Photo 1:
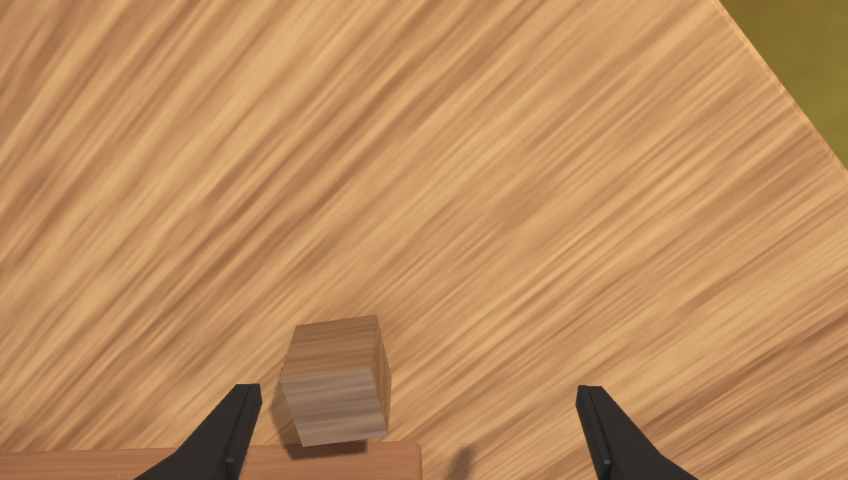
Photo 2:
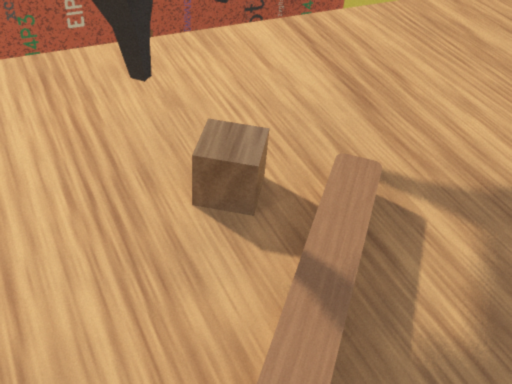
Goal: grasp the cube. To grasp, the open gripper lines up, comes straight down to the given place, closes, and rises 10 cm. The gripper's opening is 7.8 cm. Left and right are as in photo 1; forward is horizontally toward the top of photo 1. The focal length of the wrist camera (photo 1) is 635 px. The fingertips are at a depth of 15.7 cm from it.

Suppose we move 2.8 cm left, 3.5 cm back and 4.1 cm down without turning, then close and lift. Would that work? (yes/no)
yes

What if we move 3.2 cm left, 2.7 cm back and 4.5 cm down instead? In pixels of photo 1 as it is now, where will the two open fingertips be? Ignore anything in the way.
(205, 362) and (441, 363)

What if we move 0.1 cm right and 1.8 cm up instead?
(247, 448) and (598, 450)

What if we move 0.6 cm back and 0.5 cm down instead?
(268, 398) and (569, 400)

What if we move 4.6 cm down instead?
(294, 292) and (545, 293)

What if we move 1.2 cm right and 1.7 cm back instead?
(314, 442) and (613, 444)

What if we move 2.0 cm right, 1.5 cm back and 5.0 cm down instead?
(361, 323) and (599, 324)

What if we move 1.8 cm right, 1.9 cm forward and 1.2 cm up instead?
(323, 361) and (682, 363)
